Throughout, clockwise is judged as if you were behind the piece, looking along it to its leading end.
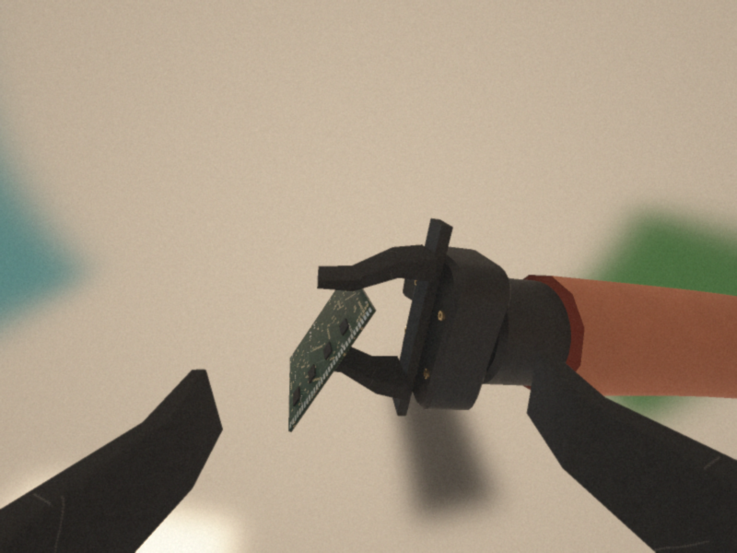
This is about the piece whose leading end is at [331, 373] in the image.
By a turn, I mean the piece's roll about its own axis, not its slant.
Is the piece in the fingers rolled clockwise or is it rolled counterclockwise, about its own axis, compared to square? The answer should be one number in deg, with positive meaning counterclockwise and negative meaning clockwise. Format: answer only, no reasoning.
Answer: 27
